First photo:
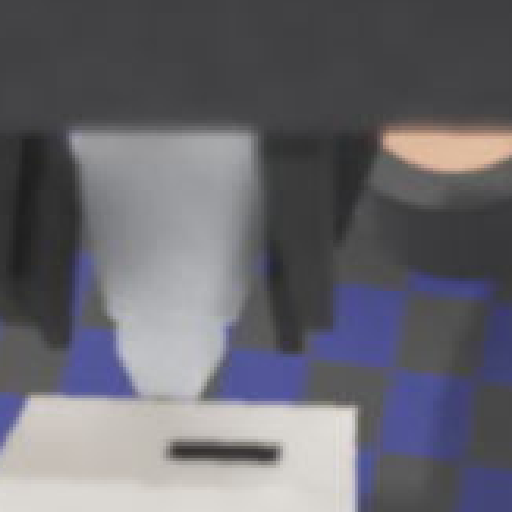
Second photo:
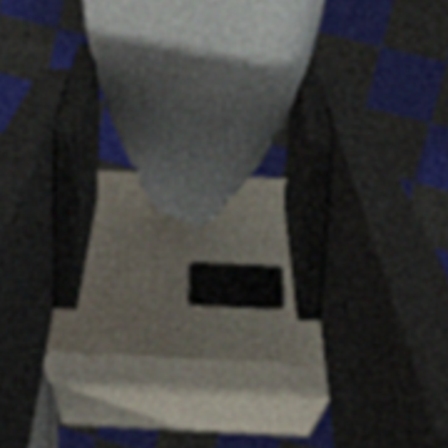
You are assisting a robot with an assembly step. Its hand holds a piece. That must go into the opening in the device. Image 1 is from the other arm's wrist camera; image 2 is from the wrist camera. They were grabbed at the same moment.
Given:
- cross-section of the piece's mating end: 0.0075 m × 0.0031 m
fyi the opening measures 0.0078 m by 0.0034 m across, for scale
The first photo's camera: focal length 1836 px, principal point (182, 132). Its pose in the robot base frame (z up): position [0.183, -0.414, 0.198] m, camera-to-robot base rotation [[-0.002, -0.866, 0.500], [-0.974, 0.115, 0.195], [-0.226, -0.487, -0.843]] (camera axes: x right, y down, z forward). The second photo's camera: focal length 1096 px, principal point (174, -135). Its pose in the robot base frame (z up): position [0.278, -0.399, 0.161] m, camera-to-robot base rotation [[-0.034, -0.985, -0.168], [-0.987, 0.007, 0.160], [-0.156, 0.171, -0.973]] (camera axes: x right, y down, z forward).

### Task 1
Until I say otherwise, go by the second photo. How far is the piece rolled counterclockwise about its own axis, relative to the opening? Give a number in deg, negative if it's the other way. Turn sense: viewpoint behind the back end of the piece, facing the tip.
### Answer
-22

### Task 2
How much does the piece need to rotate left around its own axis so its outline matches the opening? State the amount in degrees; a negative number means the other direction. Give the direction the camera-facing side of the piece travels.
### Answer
-22

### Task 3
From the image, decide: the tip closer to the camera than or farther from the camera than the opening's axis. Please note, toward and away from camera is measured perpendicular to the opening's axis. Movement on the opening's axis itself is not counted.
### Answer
farther

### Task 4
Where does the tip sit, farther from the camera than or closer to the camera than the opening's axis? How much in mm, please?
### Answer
farther, 5 mm

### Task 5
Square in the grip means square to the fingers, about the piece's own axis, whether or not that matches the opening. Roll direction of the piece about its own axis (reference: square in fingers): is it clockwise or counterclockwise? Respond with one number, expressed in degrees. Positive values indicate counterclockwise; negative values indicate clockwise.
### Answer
-22

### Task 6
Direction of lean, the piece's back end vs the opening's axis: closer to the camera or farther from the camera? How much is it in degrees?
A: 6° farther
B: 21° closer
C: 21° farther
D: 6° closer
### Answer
C

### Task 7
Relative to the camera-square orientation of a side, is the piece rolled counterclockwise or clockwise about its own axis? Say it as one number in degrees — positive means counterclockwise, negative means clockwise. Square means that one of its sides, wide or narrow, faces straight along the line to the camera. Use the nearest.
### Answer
-20
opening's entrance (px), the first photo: (224, 452)
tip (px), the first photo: (167, 397)
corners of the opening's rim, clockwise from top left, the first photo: (172, 440), (280, 444), (277, 463), (166, 459)
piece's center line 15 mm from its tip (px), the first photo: (178, 193)
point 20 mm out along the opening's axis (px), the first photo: (223, 176)
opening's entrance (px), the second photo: (236, 285)
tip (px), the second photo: (183, 212)
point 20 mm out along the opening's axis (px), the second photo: (253, 197)
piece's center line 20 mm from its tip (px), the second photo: (196, 31)
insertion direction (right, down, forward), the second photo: [-0.02, 0.61, 0.79]
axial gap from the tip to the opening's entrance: 2 mm
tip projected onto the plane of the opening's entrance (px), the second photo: (182, 219)
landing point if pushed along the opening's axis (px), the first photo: (167, 421)
